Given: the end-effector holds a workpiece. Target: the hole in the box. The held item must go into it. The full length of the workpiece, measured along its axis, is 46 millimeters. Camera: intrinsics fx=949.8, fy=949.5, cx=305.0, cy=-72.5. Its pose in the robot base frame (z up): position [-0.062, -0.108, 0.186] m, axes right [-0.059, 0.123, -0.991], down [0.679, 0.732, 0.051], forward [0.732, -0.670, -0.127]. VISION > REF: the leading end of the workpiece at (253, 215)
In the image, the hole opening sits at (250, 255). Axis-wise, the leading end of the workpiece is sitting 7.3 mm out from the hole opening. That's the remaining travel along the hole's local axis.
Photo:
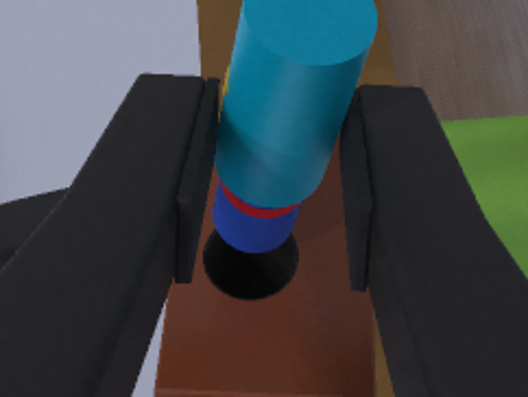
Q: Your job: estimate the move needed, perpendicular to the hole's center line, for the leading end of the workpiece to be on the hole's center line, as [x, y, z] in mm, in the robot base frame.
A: [-0.2, 1.7, 0.4]

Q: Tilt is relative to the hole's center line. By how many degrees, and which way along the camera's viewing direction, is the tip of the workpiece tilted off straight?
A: 5° away from the camera

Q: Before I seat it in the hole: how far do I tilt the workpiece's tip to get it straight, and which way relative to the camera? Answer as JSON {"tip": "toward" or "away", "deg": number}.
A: {"tip": "toward", "deg": 5}

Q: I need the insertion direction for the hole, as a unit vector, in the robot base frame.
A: [0.99, 0.12, 0.01]

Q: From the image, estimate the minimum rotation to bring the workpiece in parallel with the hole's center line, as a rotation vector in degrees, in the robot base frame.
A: [-1, 6, 6]

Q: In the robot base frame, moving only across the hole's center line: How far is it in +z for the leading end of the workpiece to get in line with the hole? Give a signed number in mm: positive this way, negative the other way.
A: 0

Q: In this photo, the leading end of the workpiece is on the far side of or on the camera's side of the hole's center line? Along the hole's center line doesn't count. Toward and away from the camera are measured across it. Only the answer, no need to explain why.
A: far side

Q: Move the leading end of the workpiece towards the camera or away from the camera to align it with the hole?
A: towards

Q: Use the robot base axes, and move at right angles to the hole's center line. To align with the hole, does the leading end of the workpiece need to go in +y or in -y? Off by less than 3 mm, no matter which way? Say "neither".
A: neither

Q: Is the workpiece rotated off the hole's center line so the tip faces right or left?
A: left

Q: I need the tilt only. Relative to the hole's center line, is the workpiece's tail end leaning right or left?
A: right

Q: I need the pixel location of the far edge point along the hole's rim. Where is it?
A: (252, 216)

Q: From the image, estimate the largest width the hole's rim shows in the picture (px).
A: 89 px

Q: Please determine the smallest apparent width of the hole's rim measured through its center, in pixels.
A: 80 px

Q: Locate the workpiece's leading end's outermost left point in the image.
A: (214, 213)

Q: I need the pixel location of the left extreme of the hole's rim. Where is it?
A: (206, 255)

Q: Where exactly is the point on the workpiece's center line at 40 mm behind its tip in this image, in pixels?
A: (301, 42)

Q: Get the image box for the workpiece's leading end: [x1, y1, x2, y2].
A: [214, 180, 291, 253]

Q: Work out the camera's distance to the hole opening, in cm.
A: 14.4 cm

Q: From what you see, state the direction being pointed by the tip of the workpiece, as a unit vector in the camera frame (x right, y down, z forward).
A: [-0.17, 0.69, 0.70]

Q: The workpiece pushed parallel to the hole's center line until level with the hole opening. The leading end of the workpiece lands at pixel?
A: (252, 244)

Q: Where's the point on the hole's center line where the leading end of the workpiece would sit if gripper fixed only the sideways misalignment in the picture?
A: (251, 227)
